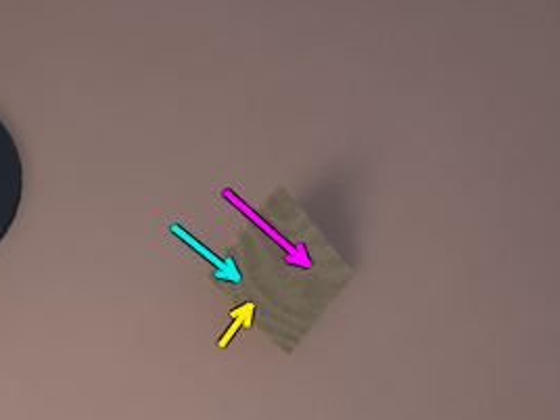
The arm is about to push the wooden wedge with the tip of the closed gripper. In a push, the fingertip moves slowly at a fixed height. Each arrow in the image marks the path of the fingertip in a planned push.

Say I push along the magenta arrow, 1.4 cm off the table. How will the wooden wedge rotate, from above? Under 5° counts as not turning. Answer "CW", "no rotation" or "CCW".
CW
